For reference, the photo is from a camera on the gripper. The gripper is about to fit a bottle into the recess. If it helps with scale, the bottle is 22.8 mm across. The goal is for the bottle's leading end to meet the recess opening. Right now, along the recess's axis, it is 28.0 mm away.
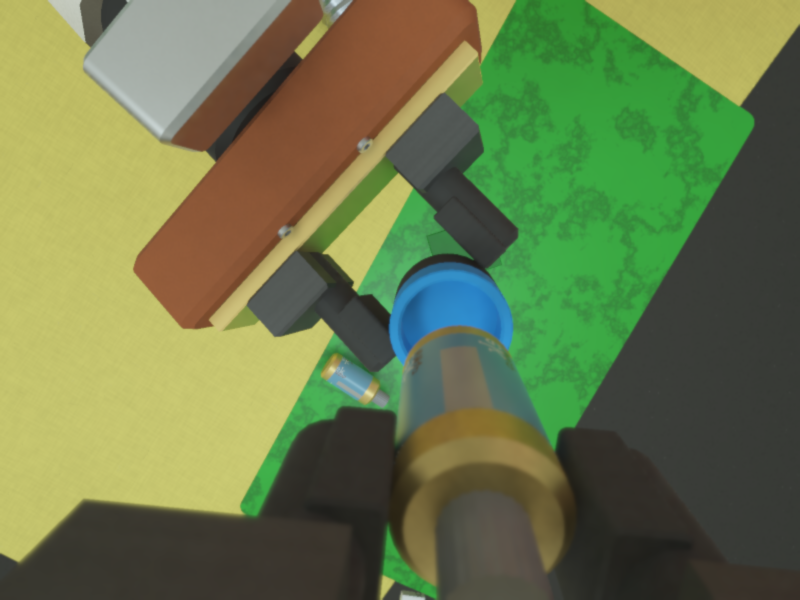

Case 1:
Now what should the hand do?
It's lined up and straight, so slide it straight in.
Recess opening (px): (450, 330)
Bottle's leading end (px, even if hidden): (458, 374)
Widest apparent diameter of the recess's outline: 101 px
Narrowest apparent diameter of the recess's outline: 95 px
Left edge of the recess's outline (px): (401, 337)
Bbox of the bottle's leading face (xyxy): [412, 331, 504, 416]
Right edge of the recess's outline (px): (501, 322)
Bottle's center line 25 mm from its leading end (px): (468, 440)
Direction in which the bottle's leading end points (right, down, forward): [0.05, -0.25, 0.97]
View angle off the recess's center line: 19.2°
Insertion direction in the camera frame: [0.05, -0.25, 0.97]
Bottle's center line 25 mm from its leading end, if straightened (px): (468, 440)
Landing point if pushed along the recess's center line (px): (450, 330)
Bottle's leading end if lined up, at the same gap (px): (458, 374)
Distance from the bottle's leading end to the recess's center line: 0.0 cm
